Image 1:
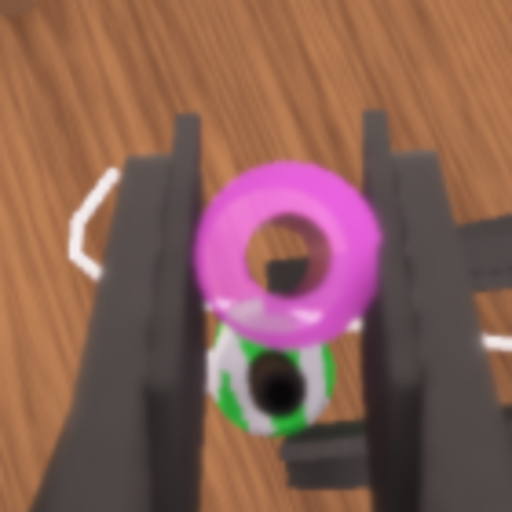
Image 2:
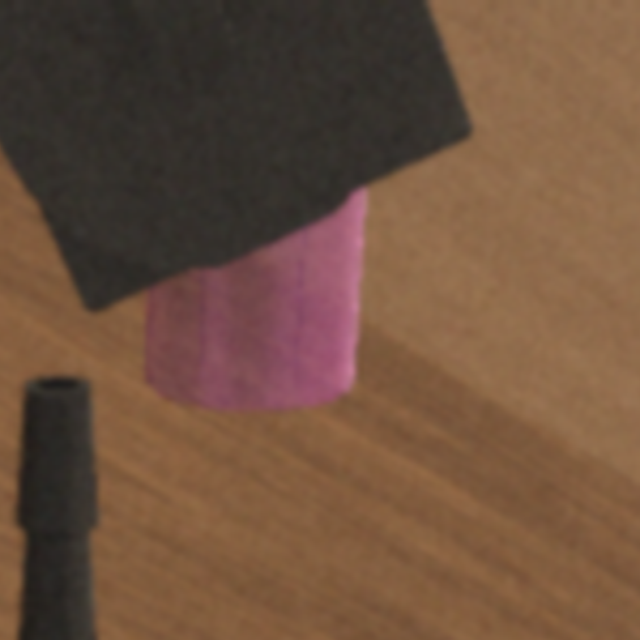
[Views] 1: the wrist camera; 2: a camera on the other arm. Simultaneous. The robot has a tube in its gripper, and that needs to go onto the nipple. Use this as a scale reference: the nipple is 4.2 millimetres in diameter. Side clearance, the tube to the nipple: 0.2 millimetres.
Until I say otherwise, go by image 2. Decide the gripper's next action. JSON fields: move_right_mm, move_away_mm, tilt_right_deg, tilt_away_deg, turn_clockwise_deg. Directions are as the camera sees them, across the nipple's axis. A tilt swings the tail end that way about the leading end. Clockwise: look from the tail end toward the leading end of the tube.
{"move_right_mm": -9.1, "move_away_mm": 0.2, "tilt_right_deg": 0, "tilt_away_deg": 0, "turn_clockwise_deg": 0}
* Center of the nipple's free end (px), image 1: [280, 394]
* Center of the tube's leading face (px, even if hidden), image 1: [275, 260]
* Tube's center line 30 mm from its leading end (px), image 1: [288, 256]
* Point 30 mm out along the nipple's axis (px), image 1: [294, 426]
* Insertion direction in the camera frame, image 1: [-0.01, -0.04, 1.00]
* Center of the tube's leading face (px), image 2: [248, 383]
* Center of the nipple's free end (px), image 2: [57, 384]
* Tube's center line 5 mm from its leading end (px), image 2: [252, 276]
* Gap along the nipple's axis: 0.1 mm
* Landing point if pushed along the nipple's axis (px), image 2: [247, 386]
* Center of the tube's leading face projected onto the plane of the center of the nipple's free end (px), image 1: [275, 260]
